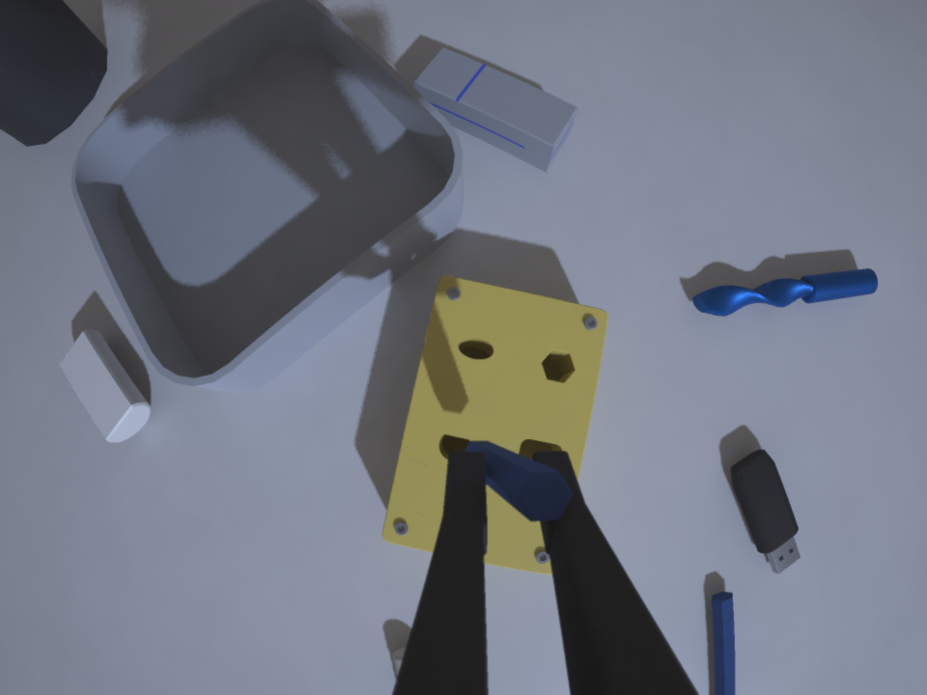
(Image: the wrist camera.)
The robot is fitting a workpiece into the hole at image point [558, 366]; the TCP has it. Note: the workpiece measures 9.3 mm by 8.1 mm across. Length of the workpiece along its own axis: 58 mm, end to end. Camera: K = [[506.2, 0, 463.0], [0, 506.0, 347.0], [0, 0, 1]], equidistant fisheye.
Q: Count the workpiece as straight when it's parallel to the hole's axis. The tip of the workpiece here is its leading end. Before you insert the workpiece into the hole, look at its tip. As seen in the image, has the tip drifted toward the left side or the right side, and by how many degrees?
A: The left side, 9 degrees
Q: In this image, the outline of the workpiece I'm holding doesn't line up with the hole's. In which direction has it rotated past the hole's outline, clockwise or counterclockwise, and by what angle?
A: Counterclockwise, 12°.
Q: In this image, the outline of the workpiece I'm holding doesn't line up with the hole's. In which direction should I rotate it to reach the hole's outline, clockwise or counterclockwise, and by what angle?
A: Clockwise, 12°.
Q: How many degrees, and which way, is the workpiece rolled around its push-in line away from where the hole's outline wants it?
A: 12° counterclockwise.
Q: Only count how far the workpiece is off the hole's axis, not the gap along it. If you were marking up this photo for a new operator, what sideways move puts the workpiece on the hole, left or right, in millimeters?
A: Right, 24.4 mm
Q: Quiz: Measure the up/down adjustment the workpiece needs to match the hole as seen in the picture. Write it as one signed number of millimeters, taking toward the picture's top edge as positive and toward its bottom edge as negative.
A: +25.7 mm
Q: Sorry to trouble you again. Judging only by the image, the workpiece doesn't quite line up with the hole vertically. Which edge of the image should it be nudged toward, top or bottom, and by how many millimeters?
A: Top, 25.7 mm
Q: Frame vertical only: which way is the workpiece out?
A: Toward the bottom
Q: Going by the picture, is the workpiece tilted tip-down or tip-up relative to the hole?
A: tip-up
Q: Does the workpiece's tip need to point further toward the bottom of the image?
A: Yes
